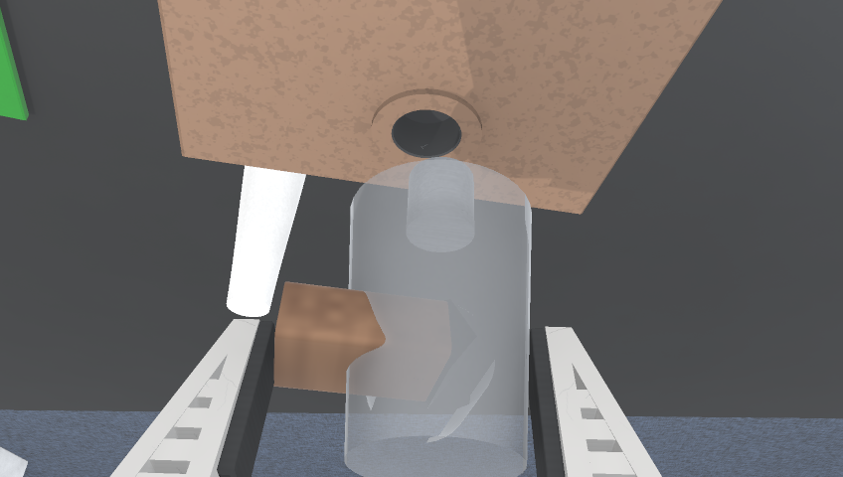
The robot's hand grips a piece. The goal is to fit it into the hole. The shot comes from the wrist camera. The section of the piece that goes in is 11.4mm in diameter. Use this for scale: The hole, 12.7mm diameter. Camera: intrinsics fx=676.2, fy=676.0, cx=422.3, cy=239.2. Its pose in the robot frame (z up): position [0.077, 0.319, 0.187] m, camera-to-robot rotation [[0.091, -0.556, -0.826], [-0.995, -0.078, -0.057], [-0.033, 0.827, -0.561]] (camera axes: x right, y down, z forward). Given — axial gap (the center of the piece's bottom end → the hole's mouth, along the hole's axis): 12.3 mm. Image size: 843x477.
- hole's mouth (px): [426, 135]
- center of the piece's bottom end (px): [441, 177]
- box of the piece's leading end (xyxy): [410, 156, 472, 196]
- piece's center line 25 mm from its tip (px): [438, 301]
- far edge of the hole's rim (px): [426, 157]
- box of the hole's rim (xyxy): [393, 111, 459, 157]
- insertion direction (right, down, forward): [0.03, -0.83, 0.56]
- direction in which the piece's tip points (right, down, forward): [0.03, -0.83, 0.56]
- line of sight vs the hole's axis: 47 degrees
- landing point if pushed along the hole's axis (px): [442, 126]
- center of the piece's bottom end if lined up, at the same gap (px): [424, 185]

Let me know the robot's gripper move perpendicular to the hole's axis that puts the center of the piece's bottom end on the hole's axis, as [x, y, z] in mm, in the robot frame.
[-2.7, 2.8, 0.0]

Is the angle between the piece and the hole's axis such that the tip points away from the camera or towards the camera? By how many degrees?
0 degrees

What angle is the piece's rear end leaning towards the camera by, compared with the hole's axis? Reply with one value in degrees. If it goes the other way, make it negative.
0

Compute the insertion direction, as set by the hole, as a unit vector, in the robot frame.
[0.00, 0.00, -1.00]

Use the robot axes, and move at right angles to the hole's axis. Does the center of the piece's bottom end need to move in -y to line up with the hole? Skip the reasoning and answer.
no

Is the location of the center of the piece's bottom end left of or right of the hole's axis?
right

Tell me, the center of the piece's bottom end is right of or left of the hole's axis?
right

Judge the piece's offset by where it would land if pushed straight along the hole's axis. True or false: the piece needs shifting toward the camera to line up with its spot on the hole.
False

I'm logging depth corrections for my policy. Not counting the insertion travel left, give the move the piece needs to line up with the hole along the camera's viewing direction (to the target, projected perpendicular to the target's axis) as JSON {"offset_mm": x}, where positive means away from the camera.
{"offset_mm": 3}
